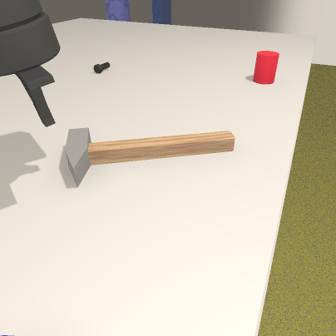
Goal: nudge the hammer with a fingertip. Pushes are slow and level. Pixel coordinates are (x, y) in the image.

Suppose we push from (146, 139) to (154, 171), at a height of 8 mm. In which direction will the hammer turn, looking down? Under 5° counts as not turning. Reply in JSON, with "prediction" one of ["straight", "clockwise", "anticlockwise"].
{"prediction": "clockwise"}

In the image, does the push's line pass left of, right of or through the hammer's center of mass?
Right of it
